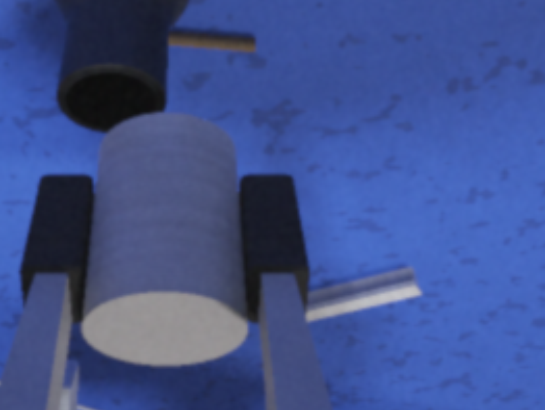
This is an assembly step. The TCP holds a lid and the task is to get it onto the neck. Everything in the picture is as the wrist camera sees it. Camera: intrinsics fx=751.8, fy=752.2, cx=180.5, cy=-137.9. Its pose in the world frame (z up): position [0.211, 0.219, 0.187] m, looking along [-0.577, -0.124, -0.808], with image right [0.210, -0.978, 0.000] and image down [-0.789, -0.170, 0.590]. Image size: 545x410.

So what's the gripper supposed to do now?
Move the lid 11.1 mm left and 5.7 mm toward the camera. Then guide it straight on.
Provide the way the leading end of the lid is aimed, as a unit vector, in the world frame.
[0.00, 0.00, -1.00]
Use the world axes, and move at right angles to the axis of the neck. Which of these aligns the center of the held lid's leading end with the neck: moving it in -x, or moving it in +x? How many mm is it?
+x, 4.0 mm
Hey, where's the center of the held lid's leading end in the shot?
(167, 153)
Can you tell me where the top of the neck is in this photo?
(111, 101)
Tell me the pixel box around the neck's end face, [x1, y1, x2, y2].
[57, 67, 164, 133]
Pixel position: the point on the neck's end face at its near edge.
(112, 67)
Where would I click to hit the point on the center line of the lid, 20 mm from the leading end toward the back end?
(165, 261)
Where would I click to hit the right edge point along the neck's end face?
(164, 104)
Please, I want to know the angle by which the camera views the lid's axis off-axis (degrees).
57 degrees
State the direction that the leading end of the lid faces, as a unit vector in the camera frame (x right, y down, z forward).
[0.00, -0.59, 0.81]
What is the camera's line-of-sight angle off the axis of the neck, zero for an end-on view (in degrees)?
54 degrees
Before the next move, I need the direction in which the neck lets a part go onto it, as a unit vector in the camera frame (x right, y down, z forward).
[0.00, -0.59, 0.81]
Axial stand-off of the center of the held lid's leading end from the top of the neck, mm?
6.7 mm
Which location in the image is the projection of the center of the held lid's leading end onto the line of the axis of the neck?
(108, 132)
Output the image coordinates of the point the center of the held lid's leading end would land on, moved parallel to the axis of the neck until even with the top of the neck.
(168, 122)
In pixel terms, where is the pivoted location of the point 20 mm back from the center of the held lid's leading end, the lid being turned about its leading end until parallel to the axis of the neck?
(165, 261)
